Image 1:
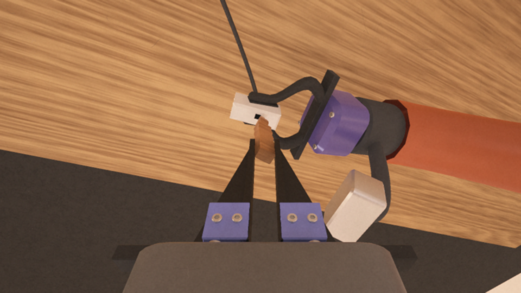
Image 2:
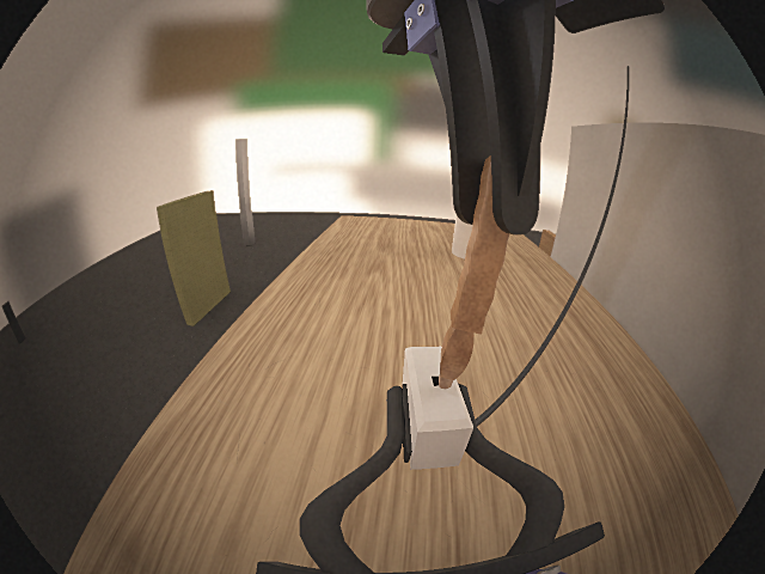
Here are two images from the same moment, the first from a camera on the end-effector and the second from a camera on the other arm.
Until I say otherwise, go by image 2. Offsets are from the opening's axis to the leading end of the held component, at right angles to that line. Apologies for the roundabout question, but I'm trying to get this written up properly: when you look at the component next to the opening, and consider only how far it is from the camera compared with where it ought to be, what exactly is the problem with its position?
It's too close to the camera

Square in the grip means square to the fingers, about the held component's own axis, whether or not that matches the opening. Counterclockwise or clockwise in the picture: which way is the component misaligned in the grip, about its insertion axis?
clockwise

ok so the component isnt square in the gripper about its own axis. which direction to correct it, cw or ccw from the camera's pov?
ccw

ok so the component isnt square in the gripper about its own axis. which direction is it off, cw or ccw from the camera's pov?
cw

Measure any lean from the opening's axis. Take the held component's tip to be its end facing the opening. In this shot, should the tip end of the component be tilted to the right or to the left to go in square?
It should be tilted to the right.

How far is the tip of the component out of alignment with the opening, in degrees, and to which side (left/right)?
8 degrees, left

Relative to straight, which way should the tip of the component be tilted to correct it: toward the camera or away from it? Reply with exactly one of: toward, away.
away

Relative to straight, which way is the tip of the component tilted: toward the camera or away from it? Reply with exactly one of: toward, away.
toward

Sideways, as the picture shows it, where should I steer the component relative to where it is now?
Further left

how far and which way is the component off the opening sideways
1.2 mm right

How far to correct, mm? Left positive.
1.2 mm
